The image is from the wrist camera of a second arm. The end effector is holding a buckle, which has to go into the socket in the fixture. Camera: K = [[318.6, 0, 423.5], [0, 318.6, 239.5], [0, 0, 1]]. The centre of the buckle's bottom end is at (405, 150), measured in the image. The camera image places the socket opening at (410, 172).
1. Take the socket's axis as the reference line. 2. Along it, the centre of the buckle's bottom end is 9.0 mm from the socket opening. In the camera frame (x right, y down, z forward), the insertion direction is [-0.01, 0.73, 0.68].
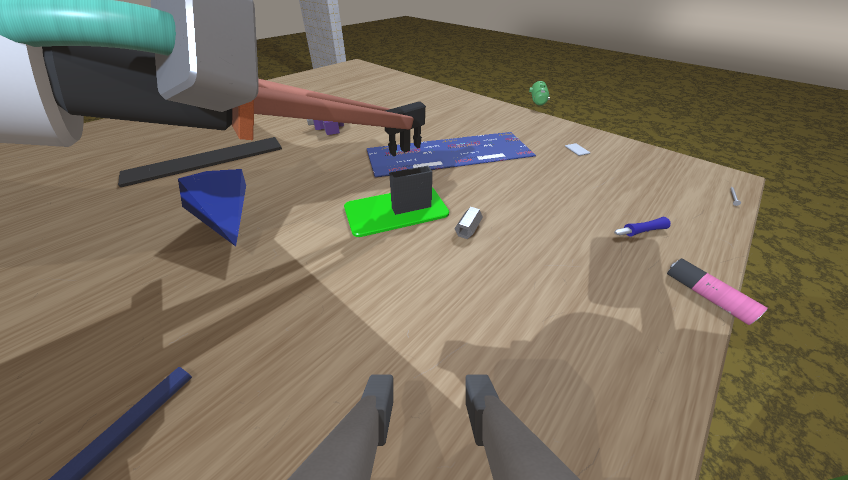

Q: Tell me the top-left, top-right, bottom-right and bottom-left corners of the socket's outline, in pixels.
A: (391, 173), (427, 166), (430, 171), (394, 177)
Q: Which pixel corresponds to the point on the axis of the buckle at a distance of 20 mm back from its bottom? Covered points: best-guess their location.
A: (405, 127)
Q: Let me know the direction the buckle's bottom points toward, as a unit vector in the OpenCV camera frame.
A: [-0.04, 0.65, 0.76]
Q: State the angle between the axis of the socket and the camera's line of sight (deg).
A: 59
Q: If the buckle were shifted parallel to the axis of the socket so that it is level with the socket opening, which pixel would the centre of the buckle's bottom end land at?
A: (405, 160)
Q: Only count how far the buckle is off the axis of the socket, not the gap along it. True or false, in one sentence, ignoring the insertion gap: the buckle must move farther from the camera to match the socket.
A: False, it must not move farther from the camera.
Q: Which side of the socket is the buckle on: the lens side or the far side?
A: the far side
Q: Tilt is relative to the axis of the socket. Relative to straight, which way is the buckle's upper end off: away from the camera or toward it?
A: Its upper end is off toward the camera.
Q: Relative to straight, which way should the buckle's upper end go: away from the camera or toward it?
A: Its upper end should go away from the camera.
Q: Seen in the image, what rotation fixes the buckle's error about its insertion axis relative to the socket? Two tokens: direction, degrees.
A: clockwise 13
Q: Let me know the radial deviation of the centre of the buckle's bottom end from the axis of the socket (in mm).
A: 19.6
